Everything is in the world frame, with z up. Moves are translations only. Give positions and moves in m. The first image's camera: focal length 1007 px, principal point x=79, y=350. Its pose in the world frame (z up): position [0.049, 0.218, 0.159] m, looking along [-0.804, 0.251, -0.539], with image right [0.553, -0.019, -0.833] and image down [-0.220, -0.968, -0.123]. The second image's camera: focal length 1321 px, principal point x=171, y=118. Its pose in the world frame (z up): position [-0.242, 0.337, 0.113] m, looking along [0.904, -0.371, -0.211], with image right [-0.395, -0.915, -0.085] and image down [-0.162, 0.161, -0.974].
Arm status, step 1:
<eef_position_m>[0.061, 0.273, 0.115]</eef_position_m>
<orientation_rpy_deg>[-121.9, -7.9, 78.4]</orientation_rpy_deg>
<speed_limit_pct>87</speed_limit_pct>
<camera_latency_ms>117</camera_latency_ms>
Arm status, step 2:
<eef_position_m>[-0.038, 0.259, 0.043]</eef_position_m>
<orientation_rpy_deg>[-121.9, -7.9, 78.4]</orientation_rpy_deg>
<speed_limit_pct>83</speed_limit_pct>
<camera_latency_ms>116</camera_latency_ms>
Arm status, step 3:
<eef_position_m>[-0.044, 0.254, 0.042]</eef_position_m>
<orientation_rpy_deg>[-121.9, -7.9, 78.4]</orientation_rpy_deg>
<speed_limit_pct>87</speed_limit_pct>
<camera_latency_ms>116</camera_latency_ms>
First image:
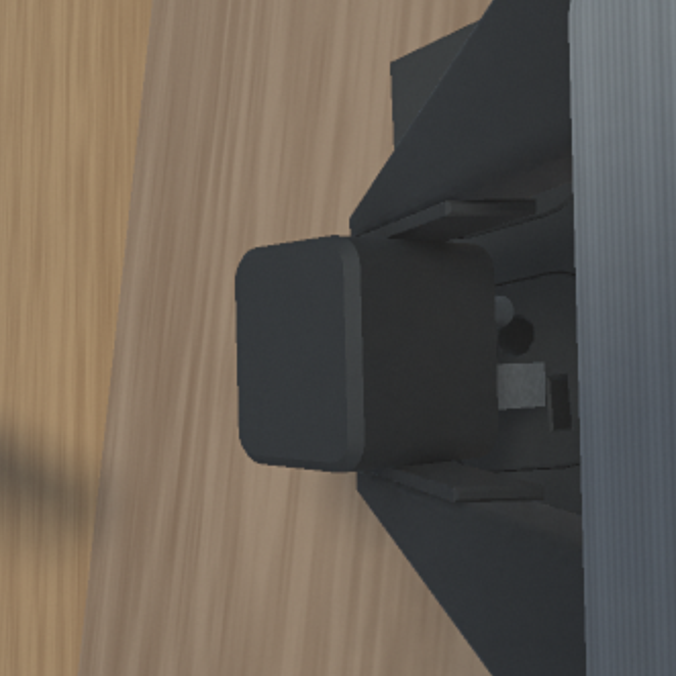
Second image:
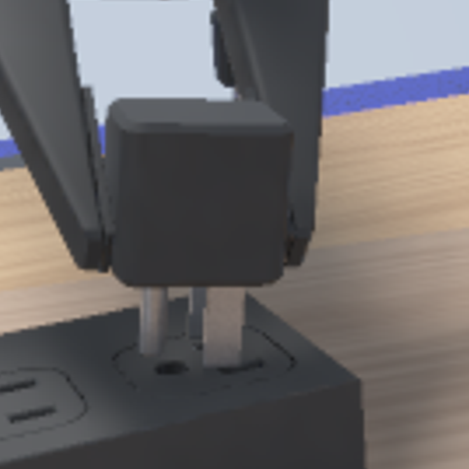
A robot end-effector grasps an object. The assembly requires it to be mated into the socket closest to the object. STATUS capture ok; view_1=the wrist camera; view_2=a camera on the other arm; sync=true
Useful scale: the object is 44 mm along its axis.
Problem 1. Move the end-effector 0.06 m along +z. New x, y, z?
[-0.044, 0.254, 0.102]
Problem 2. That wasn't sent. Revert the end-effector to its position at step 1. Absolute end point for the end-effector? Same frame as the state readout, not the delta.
[0.061, 0.273, 0.115]
